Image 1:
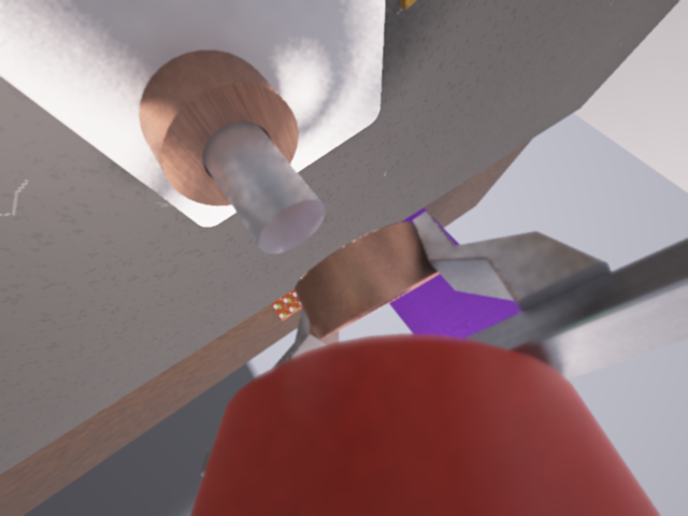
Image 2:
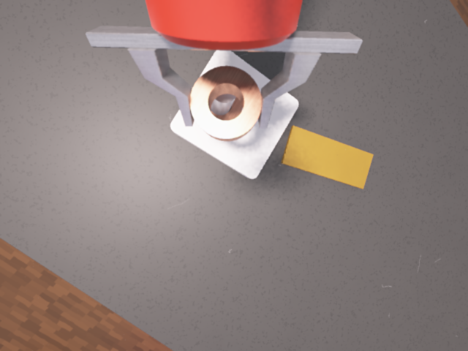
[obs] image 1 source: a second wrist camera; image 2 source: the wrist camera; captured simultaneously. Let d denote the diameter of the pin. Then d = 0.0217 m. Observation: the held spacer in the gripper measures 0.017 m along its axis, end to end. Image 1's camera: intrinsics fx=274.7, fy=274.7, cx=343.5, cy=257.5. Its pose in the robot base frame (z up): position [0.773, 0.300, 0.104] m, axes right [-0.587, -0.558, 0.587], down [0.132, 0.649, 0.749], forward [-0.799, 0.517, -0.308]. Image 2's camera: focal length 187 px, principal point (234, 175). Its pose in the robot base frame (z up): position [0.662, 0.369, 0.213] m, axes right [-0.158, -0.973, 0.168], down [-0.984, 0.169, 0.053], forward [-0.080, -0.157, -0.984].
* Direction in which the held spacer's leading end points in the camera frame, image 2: [0.00, -0.06, 1.00]
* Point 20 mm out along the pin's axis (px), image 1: (334, 283)
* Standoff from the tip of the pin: 13.3 mm
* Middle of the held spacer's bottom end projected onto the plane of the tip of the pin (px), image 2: (224, 115)
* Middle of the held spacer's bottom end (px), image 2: (226, 110)

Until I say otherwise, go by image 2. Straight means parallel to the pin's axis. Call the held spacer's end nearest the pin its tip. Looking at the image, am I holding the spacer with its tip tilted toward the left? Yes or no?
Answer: No

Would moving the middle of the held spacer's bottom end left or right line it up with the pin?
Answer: Left

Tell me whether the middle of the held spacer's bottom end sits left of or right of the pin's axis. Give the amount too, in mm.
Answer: 7.1 mm right
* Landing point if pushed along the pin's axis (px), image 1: (332, 231)
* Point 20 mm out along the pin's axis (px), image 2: (227, 76)
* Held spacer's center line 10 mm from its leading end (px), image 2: (226, 105)
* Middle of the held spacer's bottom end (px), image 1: (354, 260)

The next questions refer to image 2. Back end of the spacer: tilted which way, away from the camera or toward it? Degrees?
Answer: Toward the camera, 3°
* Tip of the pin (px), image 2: (224, 88)
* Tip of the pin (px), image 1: (293, 228)

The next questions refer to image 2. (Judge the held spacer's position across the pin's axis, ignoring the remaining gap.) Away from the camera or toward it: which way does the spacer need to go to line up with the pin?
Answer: away
